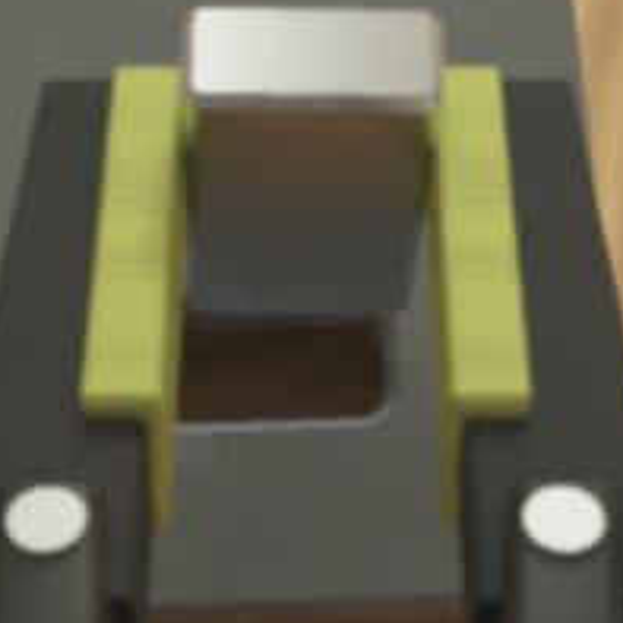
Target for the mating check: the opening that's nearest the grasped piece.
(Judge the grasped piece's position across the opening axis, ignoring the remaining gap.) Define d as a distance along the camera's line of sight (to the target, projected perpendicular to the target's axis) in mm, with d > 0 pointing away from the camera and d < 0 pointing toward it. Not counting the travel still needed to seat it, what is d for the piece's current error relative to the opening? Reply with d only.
3.1
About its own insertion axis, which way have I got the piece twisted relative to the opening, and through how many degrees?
Clockwise, through 2 degrees.
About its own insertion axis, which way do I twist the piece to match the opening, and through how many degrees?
Counterclockwise, through 2 degrees.
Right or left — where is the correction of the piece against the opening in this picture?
Left
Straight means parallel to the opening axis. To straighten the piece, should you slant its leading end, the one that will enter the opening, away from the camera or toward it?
away
